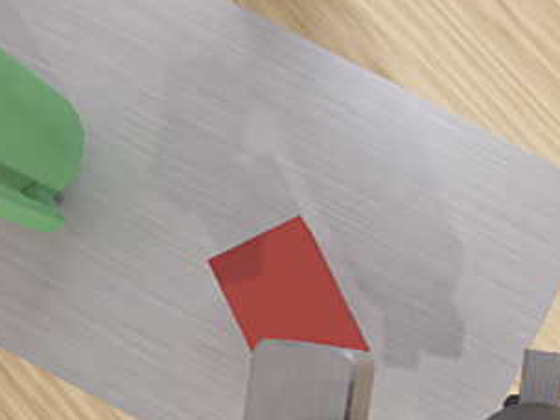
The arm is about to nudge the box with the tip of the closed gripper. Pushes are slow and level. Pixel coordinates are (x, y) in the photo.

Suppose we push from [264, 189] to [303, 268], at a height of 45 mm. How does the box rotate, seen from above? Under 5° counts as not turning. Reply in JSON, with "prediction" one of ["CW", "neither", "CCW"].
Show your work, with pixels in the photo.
In the photo, it goes mostly down.
The center of mass is at [294, 308]. Projected to the push's height, it's at [289, 306].
The push's line passes right of the center of mass.
Pushing down, right of the center of mass, turns it clockwise.
Answer: {"prediction": "CW"}
